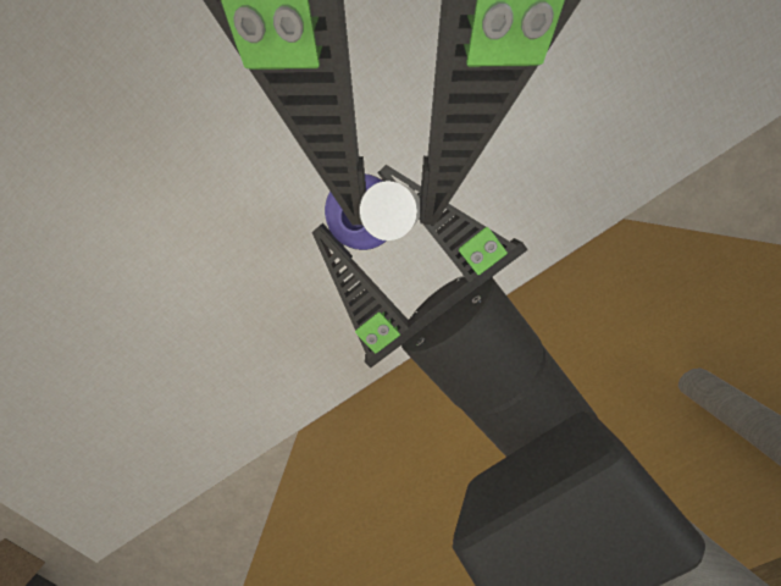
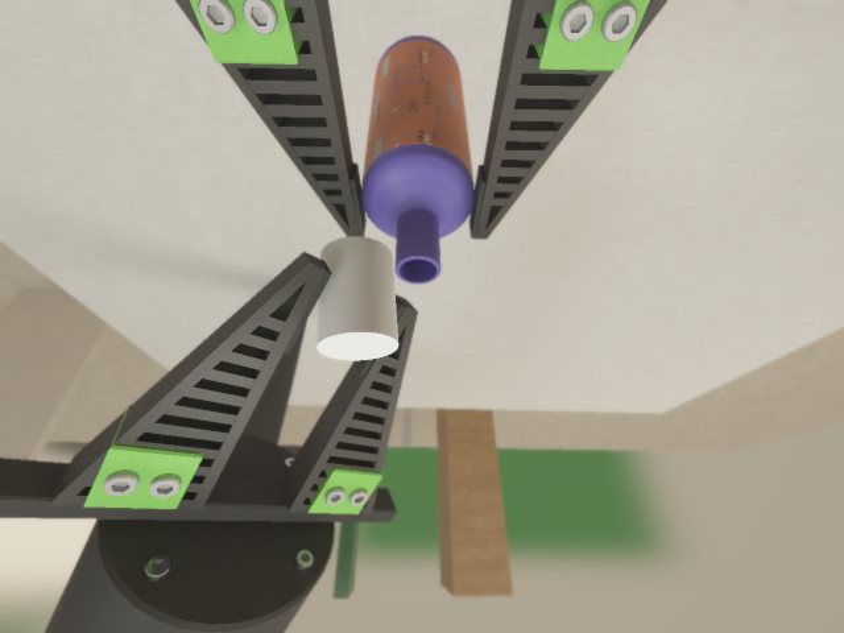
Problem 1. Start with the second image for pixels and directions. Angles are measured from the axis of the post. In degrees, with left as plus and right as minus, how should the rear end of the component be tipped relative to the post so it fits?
+6°
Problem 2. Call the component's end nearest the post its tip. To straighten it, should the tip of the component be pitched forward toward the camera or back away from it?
The tip should be pitched back away from the camera.
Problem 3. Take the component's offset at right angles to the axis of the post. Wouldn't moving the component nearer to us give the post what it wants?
No
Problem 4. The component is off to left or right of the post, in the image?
Left
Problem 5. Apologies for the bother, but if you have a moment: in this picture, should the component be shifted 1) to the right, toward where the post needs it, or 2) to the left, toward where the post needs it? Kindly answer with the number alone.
1
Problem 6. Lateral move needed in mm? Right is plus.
16.6 mm
